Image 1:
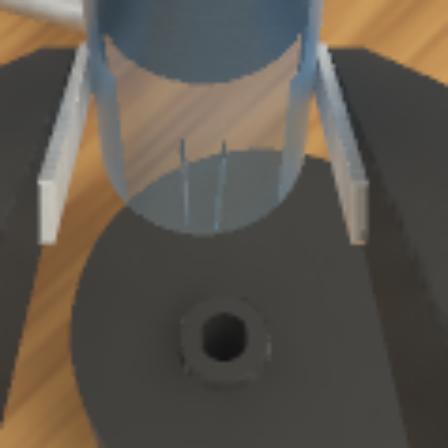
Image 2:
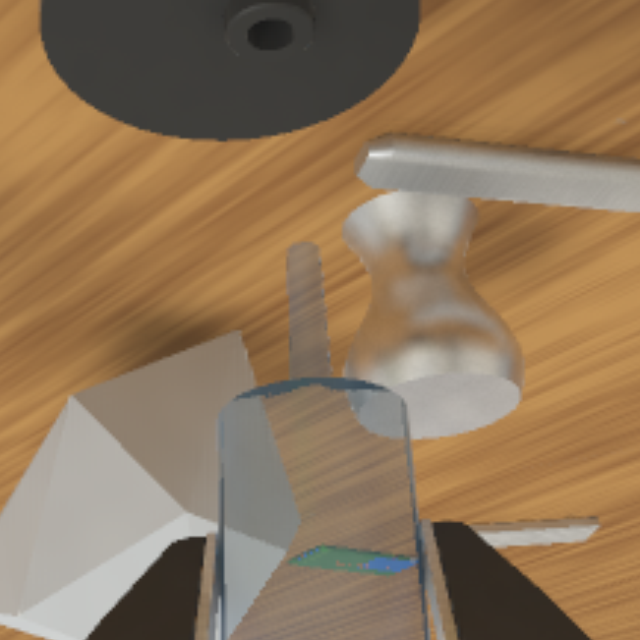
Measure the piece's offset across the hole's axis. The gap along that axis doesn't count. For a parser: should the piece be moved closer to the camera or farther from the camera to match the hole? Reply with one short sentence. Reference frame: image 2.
It should be moved closer to the camera.

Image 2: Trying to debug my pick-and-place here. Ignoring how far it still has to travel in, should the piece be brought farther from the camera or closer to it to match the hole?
Closer

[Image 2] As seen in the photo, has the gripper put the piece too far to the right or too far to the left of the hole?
It has put it too far to the right.

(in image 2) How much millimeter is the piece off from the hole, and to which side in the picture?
1.3 mm to the right

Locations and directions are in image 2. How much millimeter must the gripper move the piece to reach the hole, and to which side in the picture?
1.3 mm to the left

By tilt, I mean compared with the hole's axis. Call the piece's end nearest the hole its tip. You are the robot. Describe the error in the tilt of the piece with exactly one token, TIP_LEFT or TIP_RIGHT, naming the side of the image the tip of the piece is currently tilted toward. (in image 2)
TIP_RIGHT
